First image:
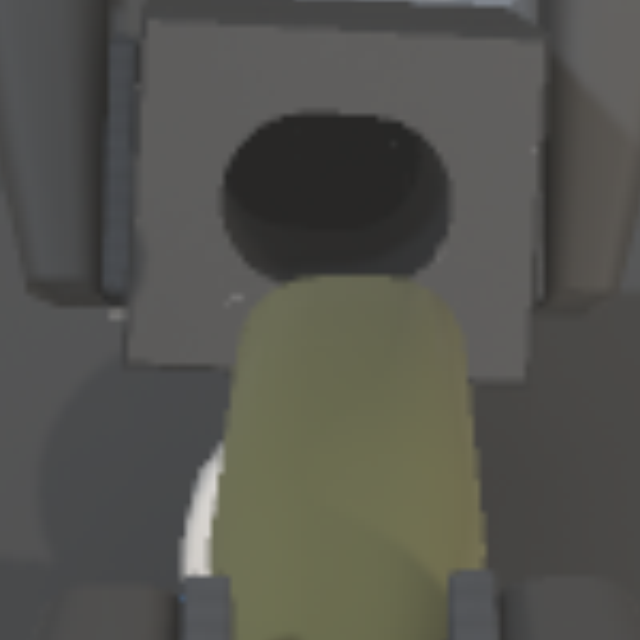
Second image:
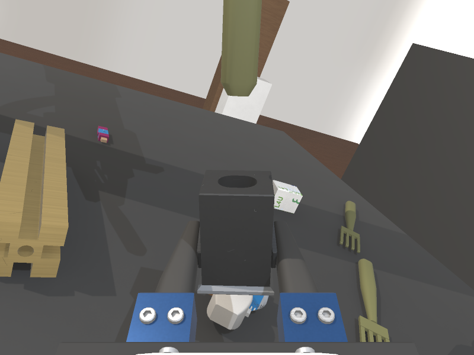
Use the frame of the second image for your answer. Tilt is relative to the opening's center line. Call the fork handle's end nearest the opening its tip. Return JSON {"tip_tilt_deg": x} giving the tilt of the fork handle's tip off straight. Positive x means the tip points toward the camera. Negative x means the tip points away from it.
{"tip_tilt_deg": 5}
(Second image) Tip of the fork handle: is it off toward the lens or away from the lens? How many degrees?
Toward the lens, 5°
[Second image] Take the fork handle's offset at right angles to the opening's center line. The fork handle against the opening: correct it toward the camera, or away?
toward the camera
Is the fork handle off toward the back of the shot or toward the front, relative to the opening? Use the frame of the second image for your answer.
Toward the back
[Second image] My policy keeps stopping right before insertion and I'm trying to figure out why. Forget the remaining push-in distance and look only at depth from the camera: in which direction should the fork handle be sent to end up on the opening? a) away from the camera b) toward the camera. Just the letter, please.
b
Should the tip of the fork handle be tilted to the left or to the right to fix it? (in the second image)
The tip should be tilted to the right.
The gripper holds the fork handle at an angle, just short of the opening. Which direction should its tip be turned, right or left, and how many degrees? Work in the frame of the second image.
Right, 2 degrees
